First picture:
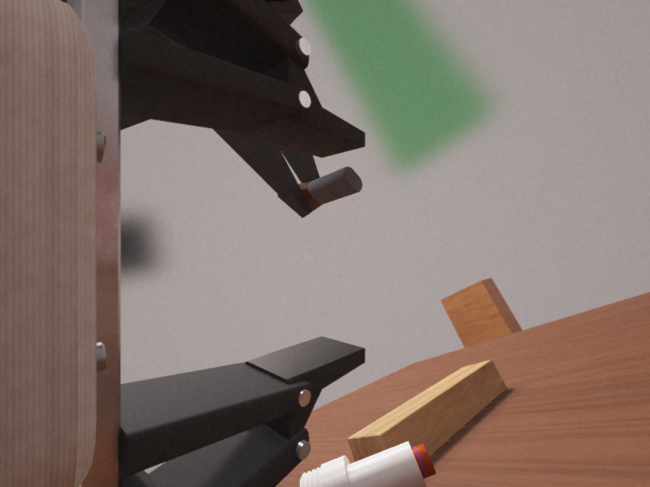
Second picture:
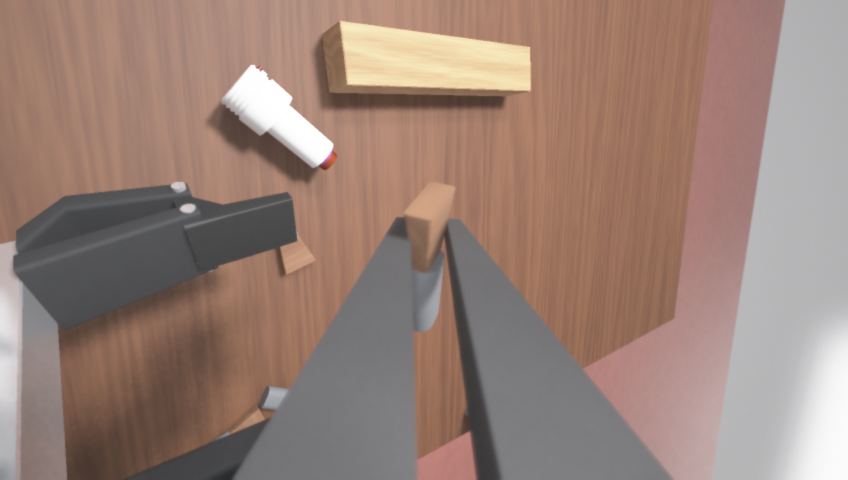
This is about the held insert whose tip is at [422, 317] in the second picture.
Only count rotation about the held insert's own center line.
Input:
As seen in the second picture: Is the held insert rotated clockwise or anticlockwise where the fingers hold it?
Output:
Clockwise
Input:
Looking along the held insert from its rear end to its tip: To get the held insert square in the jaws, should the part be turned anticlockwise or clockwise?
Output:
Anticlockwise
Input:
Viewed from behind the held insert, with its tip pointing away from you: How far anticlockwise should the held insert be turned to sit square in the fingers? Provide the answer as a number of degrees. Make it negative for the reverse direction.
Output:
22
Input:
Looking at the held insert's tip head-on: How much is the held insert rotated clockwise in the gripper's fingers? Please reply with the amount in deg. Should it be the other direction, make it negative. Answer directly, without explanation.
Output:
-22
